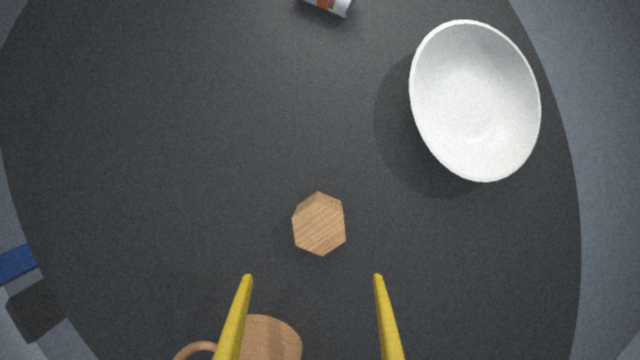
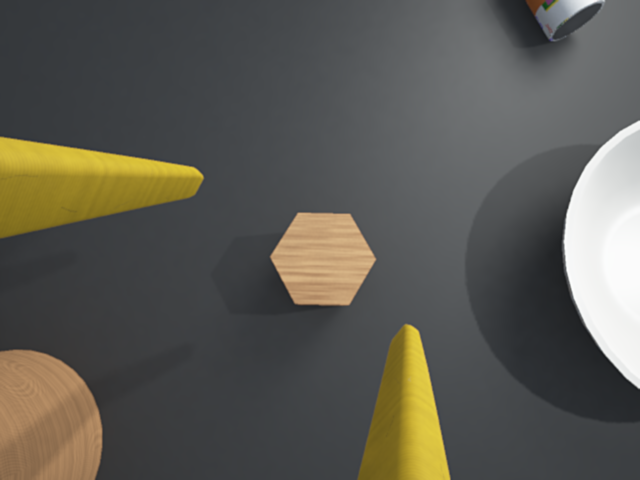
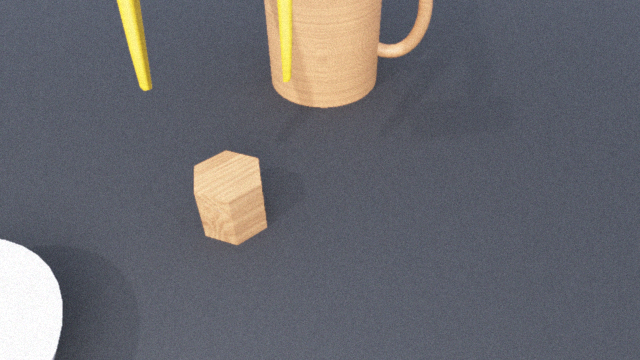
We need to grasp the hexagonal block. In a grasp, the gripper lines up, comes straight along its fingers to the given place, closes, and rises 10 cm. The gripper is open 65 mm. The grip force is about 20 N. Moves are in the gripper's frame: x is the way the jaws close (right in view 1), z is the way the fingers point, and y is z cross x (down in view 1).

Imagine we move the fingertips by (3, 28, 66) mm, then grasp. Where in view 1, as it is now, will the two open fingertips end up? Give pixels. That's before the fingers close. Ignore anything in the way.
(280, 229) and (362, 228)

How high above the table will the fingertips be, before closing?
16 mm

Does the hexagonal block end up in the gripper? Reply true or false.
true

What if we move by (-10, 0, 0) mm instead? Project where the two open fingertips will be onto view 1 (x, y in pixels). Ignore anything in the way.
(234, 276) and (353, 278)

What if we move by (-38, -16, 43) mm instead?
(206, 204) and (303, 204)

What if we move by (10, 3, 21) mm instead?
(275, 252) and (384, 250)

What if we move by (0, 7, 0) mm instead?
(255, 285) and (371, 284)

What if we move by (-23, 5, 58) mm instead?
(239, 214) and (328, 214)

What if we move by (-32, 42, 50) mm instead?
(237, 255) and (317, 257)

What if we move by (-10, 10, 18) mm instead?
(245, 262) and (351, 263)

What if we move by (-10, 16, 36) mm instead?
(254, 247) and (349, 247)
